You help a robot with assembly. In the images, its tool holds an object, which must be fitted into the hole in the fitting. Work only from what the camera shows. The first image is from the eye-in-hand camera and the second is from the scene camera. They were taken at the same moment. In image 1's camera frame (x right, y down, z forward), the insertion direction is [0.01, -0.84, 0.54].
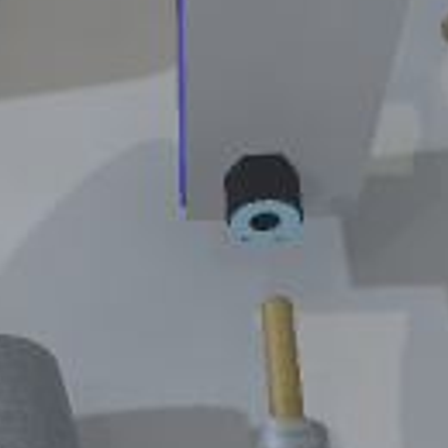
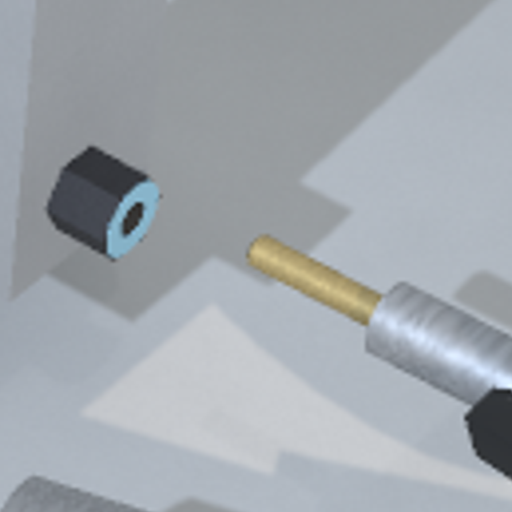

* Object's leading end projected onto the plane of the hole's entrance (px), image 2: (135, 183)
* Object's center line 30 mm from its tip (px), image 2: (479, 365)
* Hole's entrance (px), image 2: (132, 219)
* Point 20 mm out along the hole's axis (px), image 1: (275, 345)
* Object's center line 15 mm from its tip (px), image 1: (286, 409)
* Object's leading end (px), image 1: (276, 302)
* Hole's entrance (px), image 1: (265, 221)

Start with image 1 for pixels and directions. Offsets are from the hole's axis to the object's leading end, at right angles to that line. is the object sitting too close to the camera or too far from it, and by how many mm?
too close to the camera, 5.4 mm

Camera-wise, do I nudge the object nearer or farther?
farther
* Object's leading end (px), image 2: (254, 248)

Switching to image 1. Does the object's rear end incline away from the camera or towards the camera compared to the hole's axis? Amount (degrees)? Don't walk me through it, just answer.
Towards, 1°
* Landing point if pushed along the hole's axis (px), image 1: (266, 198)
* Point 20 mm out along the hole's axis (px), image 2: (274, 297)
